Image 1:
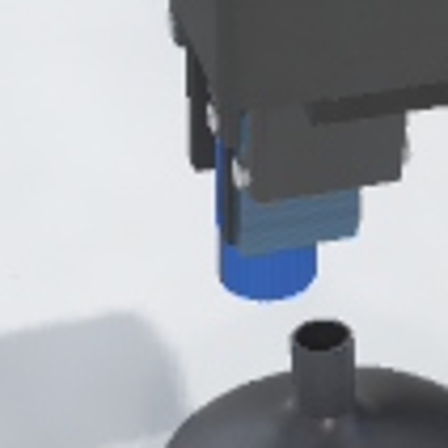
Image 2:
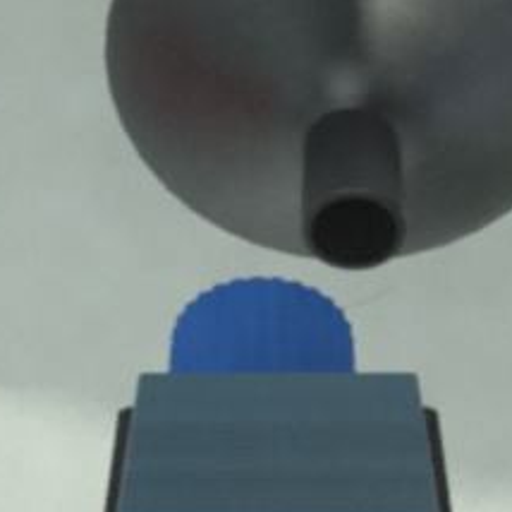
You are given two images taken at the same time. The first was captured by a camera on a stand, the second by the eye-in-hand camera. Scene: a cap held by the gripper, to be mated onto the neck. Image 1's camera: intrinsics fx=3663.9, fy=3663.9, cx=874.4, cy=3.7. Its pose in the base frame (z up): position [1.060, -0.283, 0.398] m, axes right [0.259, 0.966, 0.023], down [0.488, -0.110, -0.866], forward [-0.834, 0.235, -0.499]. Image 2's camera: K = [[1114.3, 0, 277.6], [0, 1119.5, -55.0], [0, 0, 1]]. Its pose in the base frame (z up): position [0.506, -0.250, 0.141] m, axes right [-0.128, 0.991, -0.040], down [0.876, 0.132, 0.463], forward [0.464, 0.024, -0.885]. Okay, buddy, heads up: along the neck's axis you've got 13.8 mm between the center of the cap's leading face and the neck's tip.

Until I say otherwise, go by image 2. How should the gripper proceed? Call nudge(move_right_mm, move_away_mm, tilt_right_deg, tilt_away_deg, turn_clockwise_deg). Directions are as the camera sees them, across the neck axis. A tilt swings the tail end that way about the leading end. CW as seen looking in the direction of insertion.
nudge(7.9, 0.2, -2, -3, 0)
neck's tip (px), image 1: (321, 336)
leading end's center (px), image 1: (267, 272)
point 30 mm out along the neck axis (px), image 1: (311, 176)
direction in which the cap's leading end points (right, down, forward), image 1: [-0.08, 0.85, 0.52]
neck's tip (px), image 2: (354, 231)
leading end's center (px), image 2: (262, 341)
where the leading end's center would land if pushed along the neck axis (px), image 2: (270, 227)
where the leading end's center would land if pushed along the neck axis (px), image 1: (272, 345)
